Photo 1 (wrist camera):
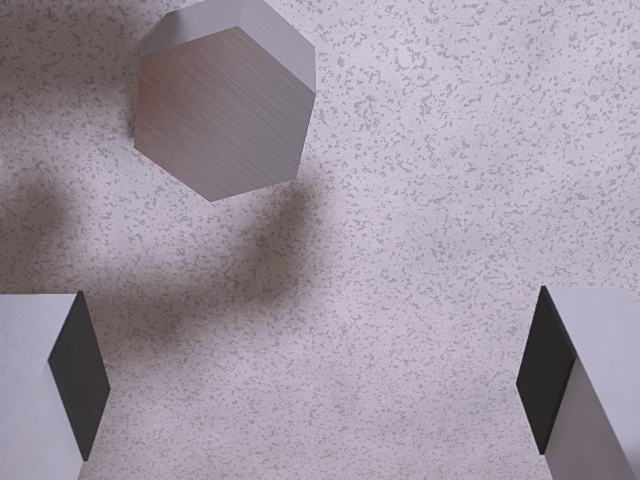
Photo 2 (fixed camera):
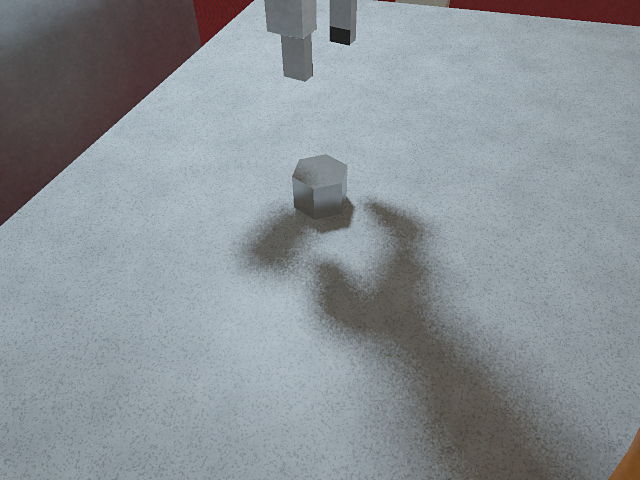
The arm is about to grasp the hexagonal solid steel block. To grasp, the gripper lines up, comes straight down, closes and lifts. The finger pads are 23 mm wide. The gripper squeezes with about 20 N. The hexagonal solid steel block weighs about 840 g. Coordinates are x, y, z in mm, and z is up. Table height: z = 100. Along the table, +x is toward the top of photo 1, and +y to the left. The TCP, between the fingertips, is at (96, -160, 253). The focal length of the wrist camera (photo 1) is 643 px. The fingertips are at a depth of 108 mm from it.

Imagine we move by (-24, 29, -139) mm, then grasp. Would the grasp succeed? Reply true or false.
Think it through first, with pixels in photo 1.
Open fingertips: (133, 117) and (331, 116)
Their height above the table: 15 mm
Way in: clear.
The fingers overlap it by 28 mm from their tips.
Width at the pads: 56 mm
Once gripped, the pads press on it about 5° from head-on.
Weight: about 840 g
Center of mass: (229, 94), 12 mm horizontally from the middle of where it's gripped
The pads can hold that.
Answer: true

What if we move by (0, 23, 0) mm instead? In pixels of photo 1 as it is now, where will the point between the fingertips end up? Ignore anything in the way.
(178, 341)

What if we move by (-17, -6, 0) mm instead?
(346, 407)
